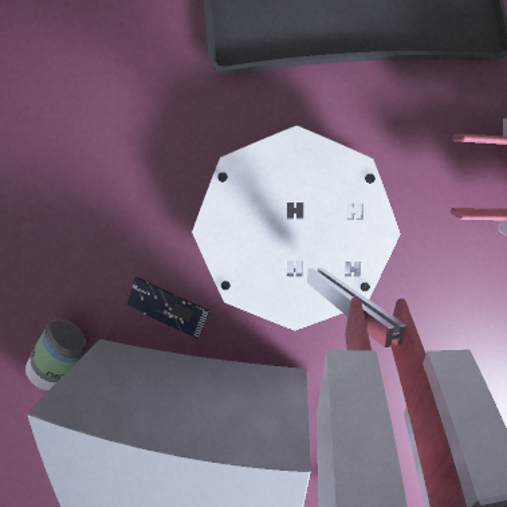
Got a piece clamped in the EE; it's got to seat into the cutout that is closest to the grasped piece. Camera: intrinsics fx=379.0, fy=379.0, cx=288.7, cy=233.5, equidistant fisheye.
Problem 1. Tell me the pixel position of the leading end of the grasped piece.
[314, 275]

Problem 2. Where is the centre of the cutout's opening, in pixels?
[294, 268]

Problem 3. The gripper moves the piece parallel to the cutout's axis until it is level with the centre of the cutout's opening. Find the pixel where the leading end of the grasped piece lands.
[313, 268]

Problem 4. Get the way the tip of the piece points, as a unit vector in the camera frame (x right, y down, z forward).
[-0.32, -0.19, 0.93]

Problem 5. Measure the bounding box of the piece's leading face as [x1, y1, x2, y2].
[306, 267, 321, 282]

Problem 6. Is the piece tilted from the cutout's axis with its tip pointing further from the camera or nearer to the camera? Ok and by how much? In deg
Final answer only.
nearer, 1.7 degrees

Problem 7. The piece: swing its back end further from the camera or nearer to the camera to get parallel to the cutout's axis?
nearer

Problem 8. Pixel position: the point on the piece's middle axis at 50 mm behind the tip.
[364, 313]

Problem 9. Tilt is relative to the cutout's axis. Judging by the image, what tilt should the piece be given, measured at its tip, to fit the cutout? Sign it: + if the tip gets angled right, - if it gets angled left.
19.4°

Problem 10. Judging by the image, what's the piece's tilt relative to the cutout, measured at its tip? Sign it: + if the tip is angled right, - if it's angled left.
-19.4°

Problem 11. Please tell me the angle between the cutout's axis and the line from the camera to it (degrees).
16.6 degrees
